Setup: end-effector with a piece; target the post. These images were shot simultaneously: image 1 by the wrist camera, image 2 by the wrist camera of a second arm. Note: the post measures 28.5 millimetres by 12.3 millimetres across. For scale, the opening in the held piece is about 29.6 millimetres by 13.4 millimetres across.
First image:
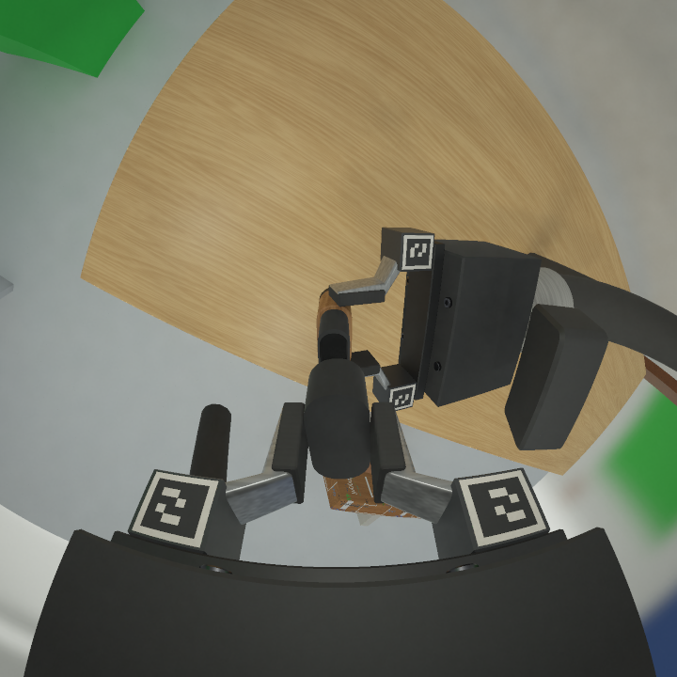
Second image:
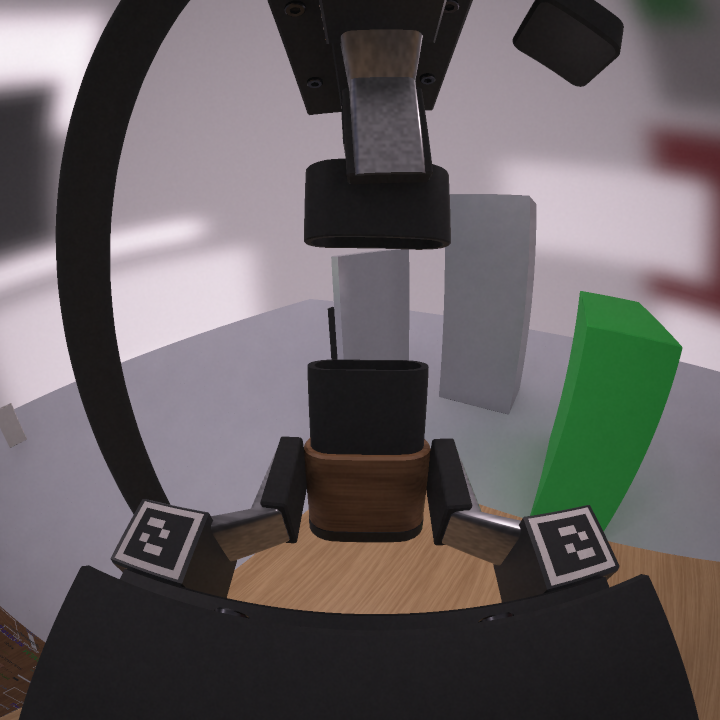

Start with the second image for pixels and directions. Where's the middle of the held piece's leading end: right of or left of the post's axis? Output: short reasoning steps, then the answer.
Leading end at (377, 243), post at (368, 364)
Gap along the axis ≈ 28.0 mm
Pushed straight on, it lands at (376, 366)
Its miss has a component of 8.9 px right
Scale that way ≈ 4.31 px/mm
Offset = 8.9 / 4.31 = 2.1 mm
Answer: right
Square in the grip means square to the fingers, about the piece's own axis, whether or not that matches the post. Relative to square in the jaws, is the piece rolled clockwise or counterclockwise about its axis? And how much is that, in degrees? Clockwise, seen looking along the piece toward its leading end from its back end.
counterclockwise, 4°
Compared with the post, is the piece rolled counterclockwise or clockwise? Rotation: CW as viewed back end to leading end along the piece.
counterclockwise
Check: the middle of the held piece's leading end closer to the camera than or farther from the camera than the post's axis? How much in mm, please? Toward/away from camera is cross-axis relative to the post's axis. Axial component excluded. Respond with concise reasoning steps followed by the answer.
The second image: leading end at (377, 243), post at (368, 364)
The first image: leading end at (338, 403), post at (333, 362)
Let g be the gap along the axis, d the offset away from the second image's camera, and s the offset to the right in the second image
s ≈ 2.1 mm
In the second image it looks 27.0 mm out along the axis: 0.98 g + 0.2 d = 27.0
In the first image it looks 1.8 mm across the axis (right is positive): -1.0 d - 0.01 s = 1.8
Solving: g = 27.9 mm, d = -1.8 mm
Answer: closer, 1.8 mm
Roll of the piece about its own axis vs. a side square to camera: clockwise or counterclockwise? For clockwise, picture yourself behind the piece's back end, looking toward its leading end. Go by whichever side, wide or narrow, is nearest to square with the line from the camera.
counterclockwise
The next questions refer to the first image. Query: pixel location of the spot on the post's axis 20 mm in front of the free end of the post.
(333, 393)
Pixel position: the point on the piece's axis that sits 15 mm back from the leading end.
(339, 437)
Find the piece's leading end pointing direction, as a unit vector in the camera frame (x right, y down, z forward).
[0.00, -0.45, 0.89]
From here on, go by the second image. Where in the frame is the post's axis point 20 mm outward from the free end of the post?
(368, 278)
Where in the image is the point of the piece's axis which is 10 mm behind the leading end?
(377, 201)
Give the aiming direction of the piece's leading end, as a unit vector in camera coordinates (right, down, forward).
[0.00, 0.98, 0.19]
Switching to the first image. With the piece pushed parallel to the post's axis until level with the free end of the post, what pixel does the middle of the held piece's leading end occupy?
(338, 357)
